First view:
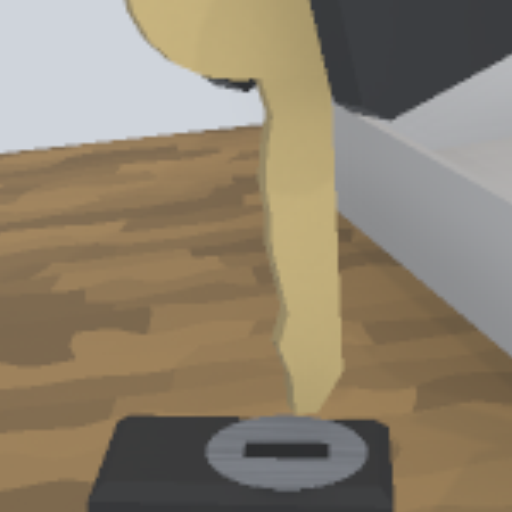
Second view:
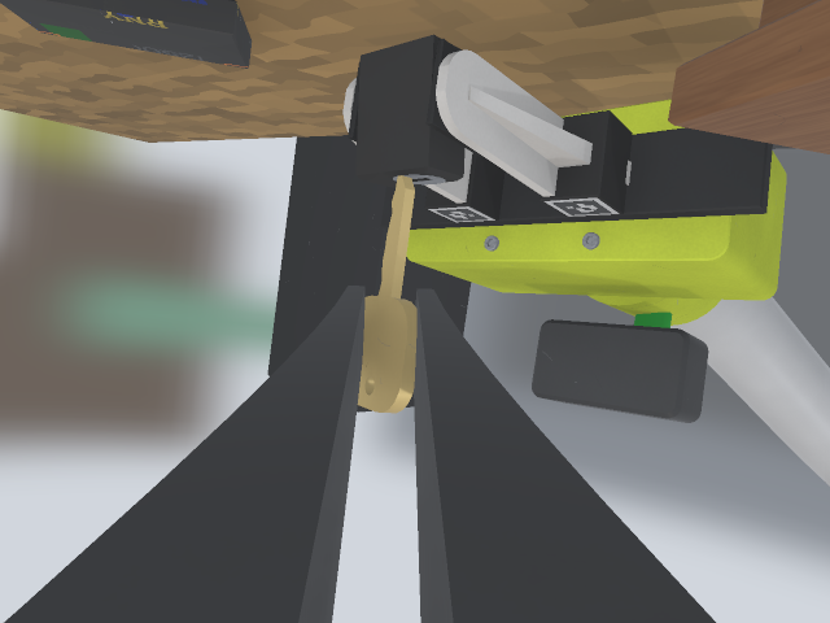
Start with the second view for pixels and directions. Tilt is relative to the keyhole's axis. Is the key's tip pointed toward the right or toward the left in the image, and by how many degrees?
Toward the right, 5.3°
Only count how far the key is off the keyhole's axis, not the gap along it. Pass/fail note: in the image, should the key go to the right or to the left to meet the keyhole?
To the right
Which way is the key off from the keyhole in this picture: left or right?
left
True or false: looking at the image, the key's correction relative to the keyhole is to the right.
True
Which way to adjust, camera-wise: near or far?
Far.
